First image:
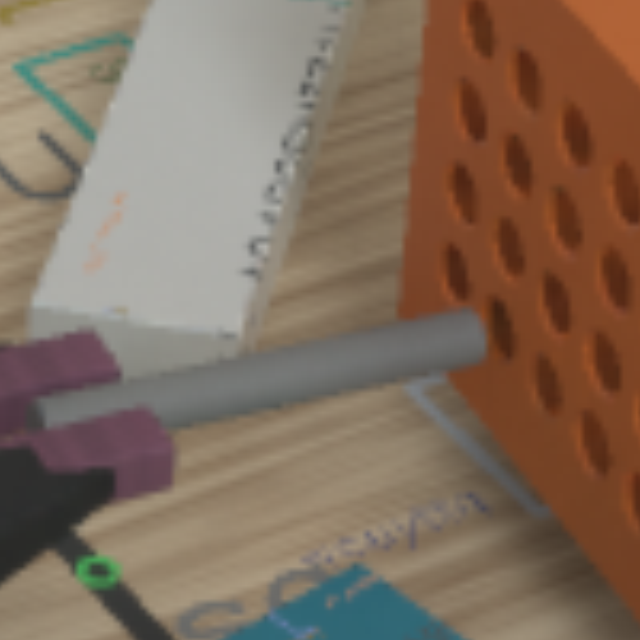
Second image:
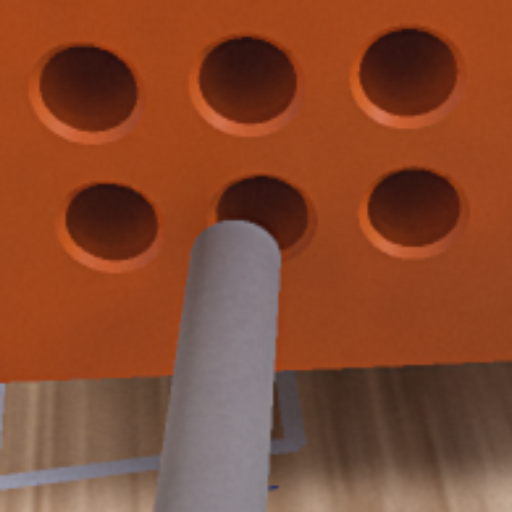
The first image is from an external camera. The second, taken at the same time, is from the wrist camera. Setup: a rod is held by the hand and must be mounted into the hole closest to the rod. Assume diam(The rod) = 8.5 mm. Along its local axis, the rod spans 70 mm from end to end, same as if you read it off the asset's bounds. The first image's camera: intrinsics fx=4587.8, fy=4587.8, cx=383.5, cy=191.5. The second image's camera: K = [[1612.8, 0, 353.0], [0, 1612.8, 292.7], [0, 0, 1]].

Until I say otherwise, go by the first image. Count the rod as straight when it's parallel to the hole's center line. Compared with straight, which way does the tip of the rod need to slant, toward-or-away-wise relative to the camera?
Toward the camera

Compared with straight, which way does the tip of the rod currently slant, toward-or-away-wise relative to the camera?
Away from the camera

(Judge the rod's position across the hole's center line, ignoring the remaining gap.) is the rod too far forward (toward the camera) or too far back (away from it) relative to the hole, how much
too far back, 4 mm
